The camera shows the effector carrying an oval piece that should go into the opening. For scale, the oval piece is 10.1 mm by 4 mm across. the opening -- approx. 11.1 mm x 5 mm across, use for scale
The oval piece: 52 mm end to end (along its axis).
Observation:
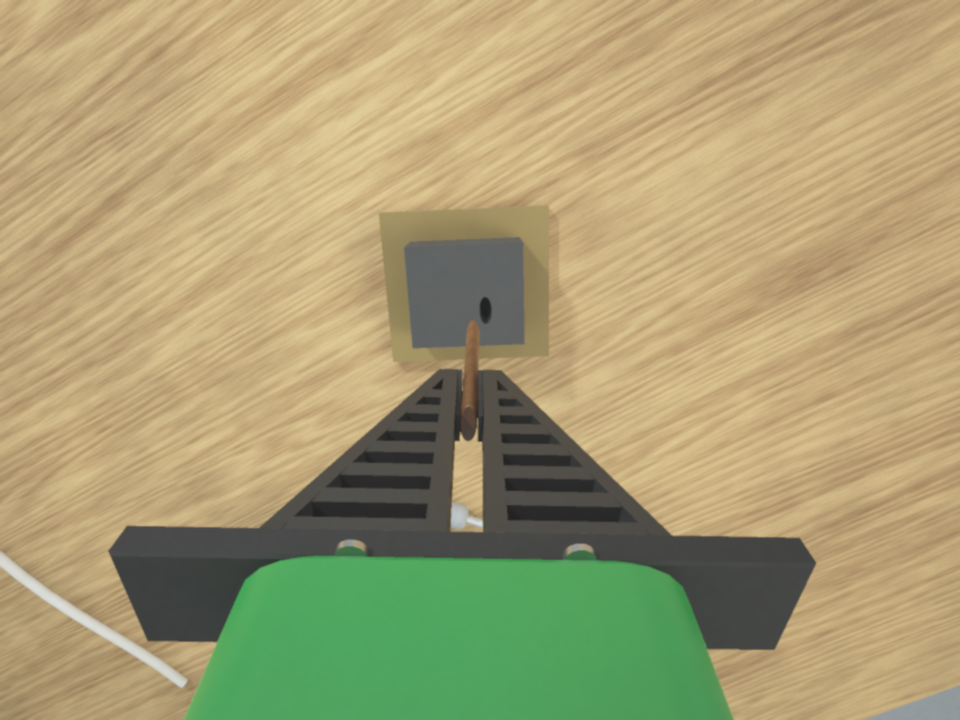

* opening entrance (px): (485, 310)
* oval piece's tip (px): (473, 334)
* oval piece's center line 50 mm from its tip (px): (468, 419)
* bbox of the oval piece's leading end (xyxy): [466, 320, 479, 349]
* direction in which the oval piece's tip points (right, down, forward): [0.01, -0.44, 0.90]
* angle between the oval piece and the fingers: 3.4°

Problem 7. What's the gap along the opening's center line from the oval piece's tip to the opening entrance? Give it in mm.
Can't tell exactly when looking along the axis: roughly 28 to 51 mm. A look from the side would help.
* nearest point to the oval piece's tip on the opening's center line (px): (486, 343)
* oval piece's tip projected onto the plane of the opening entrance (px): (474, 303)

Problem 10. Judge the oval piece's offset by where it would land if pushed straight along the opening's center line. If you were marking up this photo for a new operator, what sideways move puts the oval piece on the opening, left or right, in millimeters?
Right, 4.2 mm

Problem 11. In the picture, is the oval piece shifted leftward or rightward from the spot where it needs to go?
It's shifted leftward.

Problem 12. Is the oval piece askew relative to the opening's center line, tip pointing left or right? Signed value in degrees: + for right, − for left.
0.3

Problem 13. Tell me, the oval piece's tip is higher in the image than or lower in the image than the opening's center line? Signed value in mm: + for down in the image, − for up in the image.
-2.8

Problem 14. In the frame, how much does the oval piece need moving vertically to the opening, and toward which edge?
2.8 mm, toward the bottom edge

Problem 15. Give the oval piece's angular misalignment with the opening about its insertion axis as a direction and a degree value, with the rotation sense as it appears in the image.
clockwise 4.0 deg

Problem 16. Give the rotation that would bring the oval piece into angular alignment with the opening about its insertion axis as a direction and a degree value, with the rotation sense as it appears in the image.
anticlockwise 4.0 deg

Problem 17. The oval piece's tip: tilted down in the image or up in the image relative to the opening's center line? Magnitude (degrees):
up, 7.4°
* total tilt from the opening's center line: 7.4°
